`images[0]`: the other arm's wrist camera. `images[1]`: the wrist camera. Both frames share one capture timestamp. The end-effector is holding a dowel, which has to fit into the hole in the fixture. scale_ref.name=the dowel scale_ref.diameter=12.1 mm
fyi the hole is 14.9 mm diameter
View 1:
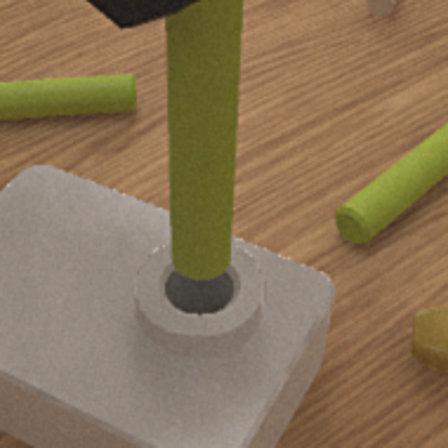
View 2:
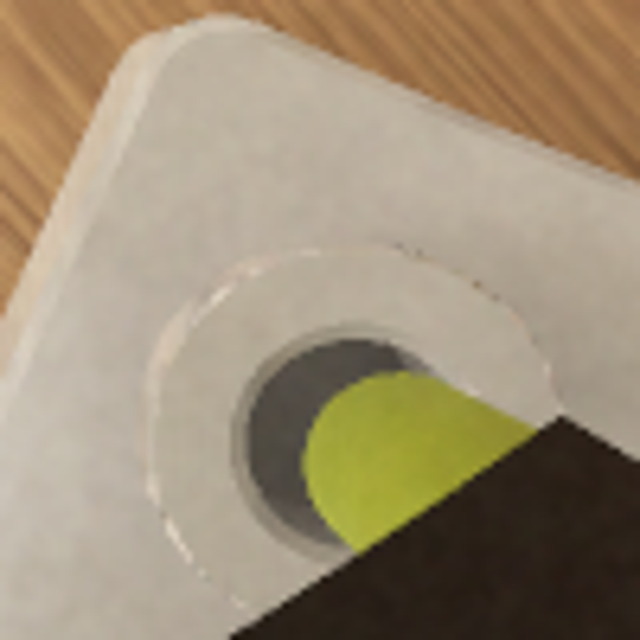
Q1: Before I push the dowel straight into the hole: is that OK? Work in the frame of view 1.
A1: Yes. It's lined up and straight, so push it straight in.
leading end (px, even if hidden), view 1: (201, 261)
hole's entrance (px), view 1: (199, 284)
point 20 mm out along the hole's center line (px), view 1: (199, 218)
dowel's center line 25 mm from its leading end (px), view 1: (202, 170)
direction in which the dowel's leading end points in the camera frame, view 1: [0.00, 0.58, 0.82]
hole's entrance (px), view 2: (361, 447)
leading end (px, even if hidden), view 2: (398, 461)
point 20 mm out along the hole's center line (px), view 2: (425, 498)
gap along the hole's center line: 8.3 mm
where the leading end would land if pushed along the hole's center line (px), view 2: (373, 442)
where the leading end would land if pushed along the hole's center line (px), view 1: (200, 287)
